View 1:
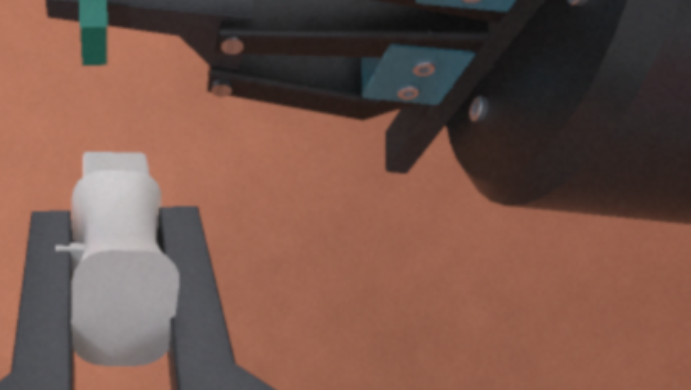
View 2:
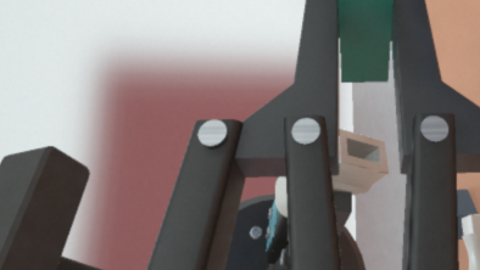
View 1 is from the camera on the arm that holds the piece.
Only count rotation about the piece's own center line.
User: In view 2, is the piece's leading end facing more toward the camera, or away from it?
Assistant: toward
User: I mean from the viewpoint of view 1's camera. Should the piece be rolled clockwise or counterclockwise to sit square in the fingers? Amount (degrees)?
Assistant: counterclockwise, 4°
